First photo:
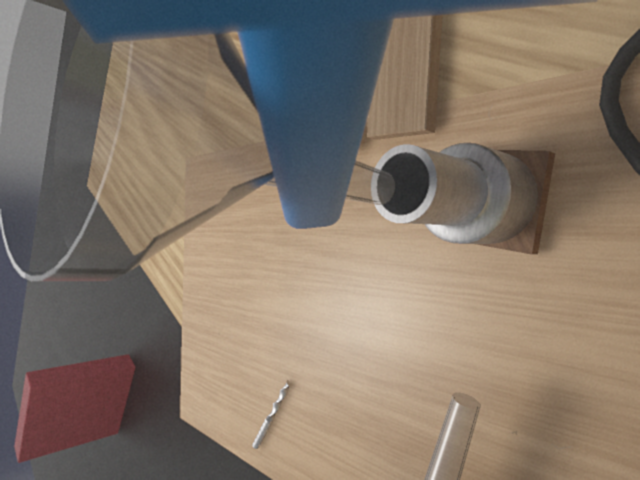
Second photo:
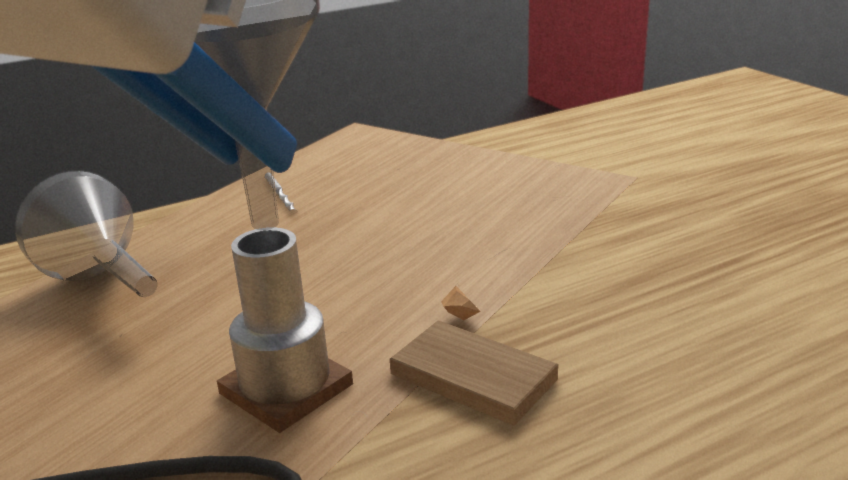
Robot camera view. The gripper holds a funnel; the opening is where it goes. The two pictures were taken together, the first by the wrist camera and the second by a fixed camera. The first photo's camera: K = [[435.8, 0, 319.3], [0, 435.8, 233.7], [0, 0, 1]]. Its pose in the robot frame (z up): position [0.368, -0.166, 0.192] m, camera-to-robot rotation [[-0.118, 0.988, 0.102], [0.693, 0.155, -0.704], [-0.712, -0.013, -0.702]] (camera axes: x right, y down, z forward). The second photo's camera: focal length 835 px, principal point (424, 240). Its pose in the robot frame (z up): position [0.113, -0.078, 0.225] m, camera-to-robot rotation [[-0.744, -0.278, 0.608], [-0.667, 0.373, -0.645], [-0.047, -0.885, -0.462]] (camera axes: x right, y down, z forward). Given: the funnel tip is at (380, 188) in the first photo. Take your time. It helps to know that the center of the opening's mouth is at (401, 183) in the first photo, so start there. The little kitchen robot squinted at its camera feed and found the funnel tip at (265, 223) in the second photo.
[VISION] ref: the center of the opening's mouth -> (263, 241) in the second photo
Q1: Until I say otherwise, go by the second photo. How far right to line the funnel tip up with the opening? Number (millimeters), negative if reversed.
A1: -1.7

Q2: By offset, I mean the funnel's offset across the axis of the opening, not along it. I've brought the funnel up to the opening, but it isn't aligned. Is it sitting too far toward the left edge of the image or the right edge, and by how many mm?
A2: The right edge, 1.7 mm

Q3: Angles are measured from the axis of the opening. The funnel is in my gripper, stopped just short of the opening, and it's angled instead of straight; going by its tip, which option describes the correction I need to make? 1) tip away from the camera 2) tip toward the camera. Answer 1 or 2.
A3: 2

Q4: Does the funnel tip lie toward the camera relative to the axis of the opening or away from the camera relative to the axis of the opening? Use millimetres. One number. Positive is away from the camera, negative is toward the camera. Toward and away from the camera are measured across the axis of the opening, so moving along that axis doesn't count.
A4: 3.9
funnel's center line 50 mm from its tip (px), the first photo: (262, 155)
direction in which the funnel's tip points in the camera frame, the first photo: [0.66, 0.08, 0.74]
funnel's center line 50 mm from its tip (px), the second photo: (247, 107)
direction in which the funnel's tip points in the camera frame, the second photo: [0.03, 0.84, 0.54]
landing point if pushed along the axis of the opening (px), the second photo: (267, 237)
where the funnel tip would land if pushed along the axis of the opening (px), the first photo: (391, 189)
